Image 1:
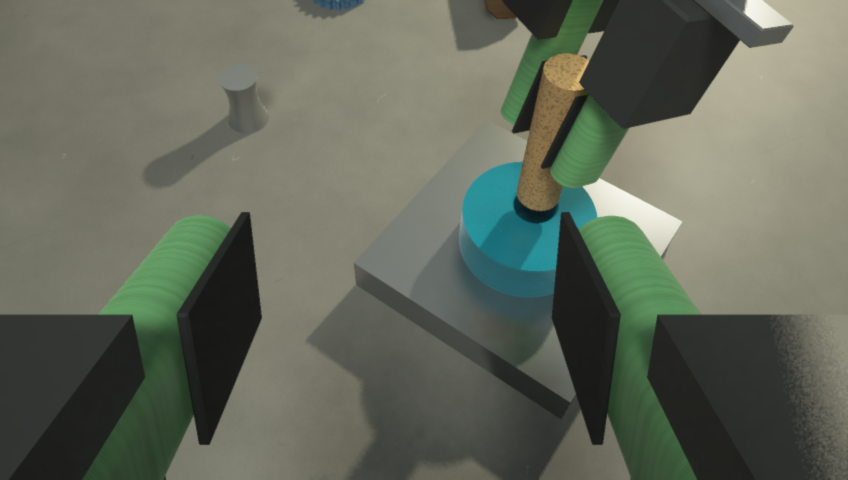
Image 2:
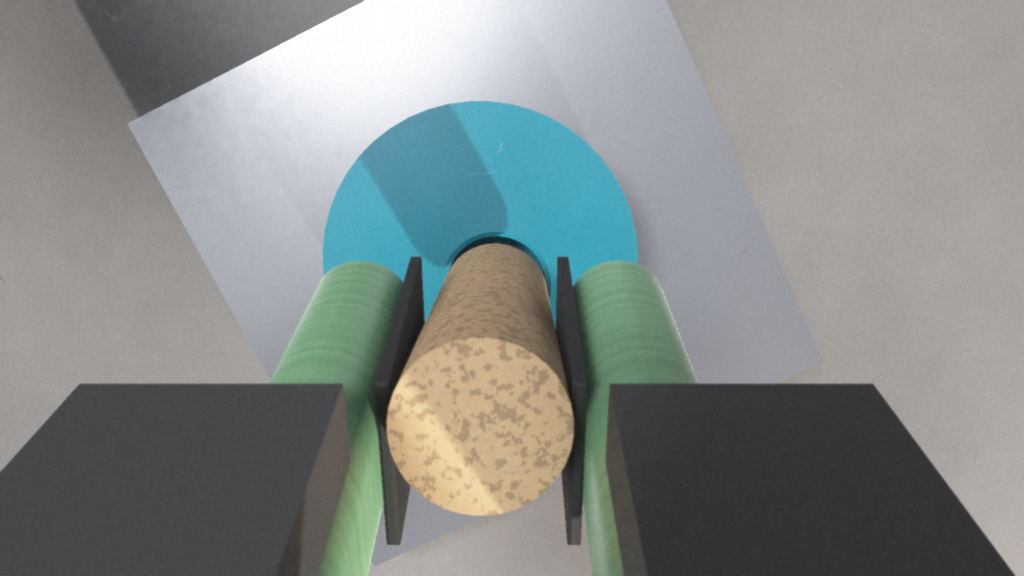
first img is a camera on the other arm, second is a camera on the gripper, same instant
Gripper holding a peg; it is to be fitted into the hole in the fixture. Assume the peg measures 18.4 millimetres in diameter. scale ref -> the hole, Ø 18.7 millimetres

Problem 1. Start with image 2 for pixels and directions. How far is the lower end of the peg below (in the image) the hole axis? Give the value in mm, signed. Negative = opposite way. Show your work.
Tip at [495, 295], hole at [496, 286]
Gap along the axis ≈ 7.9 mm
Pushed straight in, it lands at [496, 286]
Its miss has a component of 0.4 px down in the image
Scale that way ≈ 5.28 px/mm
Offset = 0.4 / 5.28 = 0.1 mm
Answer: 0.1
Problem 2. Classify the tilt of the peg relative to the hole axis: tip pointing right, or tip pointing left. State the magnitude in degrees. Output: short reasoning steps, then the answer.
Tip at [495, 295]
50 mm back along its center line: [486, 376]
If it were straight, that would be at [486, 376]
The difference has a component of 0.0 px right
At about 8.4 px/mm, that's 0.0 / 8.4 = 0.0 mm
Its back end leans asin(0.0 / 50) = 0° that way
Answer: 0 degrees
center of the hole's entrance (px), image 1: [535, 204]
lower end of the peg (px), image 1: [538, 193]
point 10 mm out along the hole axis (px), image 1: [538, 190]
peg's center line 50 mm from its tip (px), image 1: [560, 108]
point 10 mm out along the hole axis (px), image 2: [494, 297]
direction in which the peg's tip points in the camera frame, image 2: [0.00, -0.18, 0.98]
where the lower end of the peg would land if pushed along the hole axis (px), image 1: [535, 204]
